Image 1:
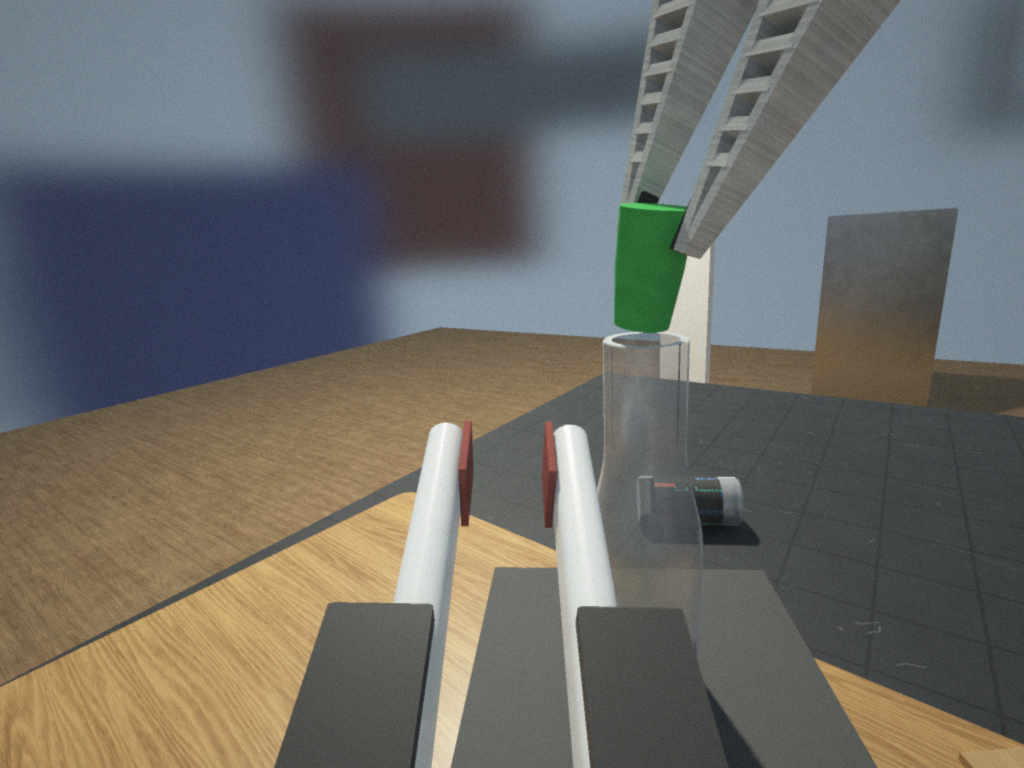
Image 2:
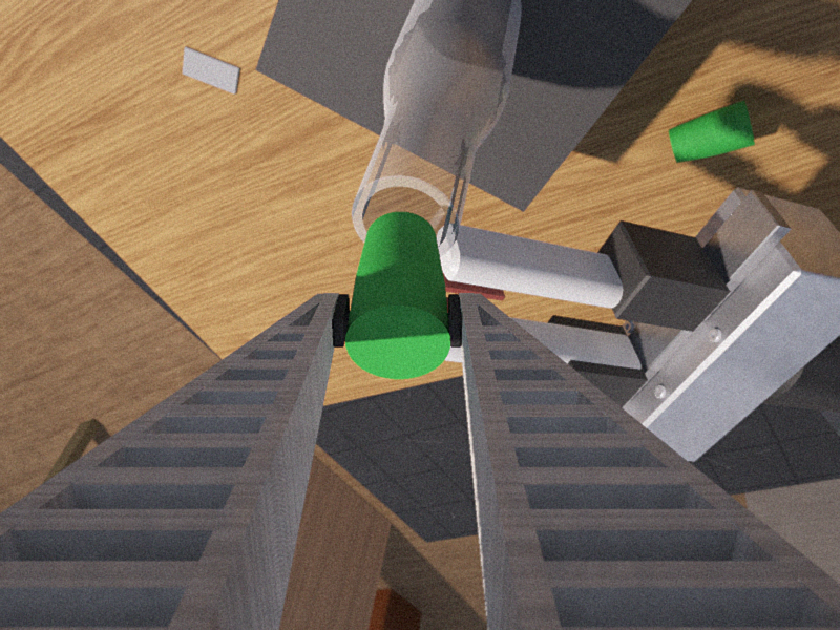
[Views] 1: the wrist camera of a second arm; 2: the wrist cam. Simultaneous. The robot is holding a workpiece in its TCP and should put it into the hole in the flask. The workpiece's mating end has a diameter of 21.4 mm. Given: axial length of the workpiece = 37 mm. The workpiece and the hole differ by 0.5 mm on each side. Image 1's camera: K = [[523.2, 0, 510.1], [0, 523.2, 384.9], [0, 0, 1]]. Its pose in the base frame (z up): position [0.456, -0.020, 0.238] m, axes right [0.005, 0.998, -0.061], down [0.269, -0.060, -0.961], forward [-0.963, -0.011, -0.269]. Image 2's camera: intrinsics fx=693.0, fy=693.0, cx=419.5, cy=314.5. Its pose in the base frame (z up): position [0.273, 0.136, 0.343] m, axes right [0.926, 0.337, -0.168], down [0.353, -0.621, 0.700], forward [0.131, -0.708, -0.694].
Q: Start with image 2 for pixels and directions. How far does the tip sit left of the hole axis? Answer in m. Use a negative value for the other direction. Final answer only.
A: 0.000
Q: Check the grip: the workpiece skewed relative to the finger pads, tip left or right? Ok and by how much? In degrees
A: 0°
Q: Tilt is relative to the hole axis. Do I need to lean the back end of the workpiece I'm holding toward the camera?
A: No.
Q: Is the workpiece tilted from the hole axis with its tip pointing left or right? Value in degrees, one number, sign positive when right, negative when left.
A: -9
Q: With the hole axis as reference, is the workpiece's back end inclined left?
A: no
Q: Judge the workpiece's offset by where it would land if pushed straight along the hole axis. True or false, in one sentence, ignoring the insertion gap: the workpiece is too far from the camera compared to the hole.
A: True, it is too far from the camera.
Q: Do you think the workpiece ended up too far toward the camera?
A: No
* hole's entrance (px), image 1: (645,339)
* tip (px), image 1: (641,324)
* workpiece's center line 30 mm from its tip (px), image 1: (654,230)
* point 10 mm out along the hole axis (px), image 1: (645,309)
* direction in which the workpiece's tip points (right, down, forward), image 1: [-0.03, 0.91, 0.41]
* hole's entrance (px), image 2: (404,222)
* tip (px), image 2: (401,240)
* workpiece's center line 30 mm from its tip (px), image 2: (398,322)
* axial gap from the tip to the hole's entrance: 0.005 m
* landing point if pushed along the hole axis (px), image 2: (405,228)
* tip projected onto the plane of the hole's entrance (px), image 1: (641,339)
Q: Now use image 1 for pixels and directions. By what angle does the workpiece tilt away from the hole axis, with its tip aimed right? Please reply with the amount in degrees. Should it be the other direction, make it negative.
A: -7
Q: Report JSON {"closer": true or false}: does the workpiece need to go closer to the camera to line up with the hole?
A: {"closer": false}
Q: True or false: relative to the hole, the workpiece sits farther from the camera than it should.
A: False
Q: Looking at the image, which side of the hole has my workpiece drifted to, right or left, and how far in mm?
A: Left, 1 mm
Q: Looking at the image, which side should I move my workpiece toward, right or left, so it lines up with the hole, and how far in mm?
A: Right, 1 mm
